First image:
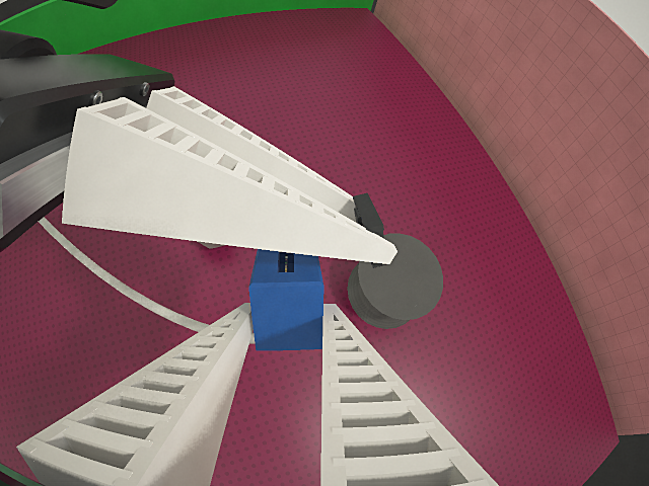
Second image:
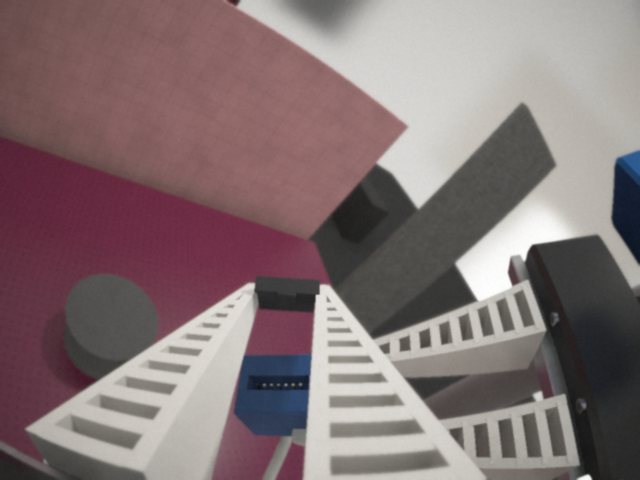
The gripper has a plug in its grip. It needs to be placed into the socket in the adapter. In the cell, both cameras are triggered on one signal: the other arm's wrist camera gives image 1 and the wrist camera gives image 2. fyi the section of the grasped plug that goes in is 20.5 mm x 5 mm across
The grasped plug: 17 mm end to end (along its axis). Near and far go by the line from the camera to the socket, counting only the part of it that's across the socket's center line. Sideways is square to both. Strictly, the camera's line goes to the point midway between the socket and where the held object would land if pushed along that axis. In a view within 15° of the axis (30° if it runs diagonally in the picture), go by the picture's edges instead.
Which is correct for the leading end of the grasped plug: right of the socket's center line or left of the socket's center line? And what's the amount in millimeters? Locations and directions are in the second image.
13.0 mm right
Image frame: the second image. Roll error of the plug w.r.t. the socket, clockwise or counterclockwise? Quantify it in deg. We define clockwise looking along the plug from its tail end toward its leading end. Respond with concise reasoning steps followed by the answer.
Across its leading end, its midline runs from (259, 303) to (313, 306)
Matched to the socket, that would run from (259, 303) to (313, 306)
So it's rolled about 0°
Answer: 0°
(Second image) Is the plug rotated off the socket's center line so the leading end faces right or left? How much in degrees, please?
6° left
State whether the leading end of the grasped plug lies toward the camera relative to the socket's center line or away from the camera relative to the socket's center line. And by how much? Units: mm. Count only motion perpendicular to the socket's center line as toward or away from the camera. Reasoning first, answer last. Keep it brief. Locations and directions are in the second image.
The second image: leading end at (286, 305), socket at (277, 382)
The first image: leading end at (373, 249), socket at (286, 259)
Let g be the gap along the axis, d the offset away from the second image's camera, and s the offset to the right in the second image
s ≈ 13.0 mm
In the second image it looks 24.7 mm out along the axis: 0.48 g + 0.87 d - 0.1 s = 24.7
In the first image it looks 2.3 mm out along the axis: 0.91 g + 0.15 d - 0.39 s = 2.3
Solving: g = 3.5 mm, d = 28.0 mm
Answer: 28.0 mm away
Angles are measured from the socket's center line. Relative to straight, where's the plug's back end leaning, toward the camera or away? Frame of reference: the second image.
It's leaning toward the camera.
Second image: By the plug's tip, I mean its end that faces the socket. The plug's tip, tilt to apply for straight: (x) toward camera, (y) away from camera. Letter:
x
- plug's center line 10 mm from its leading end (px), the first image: (369, 226)
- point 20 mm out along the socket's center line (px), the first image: (284, 204)
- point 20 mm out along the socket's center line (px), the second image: (262, 353)
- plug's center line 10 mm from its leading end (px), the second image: (287, 293)
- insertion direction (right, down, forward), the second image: [0.12, 0.76, 0.64]
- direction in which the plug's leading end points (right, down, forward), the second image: [-0.10, 0.58, 0.81]
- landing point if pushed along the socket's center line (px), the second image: (288, 310)
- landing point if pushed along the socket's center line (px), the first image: (372, 258)
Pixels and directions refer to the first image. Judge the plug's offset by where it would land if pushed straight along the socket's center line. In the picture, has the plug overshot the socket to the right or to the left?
It has overshot to the right.
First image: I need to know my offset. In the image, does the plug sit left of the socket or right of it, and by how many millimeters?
Right of it, 30.8 mm
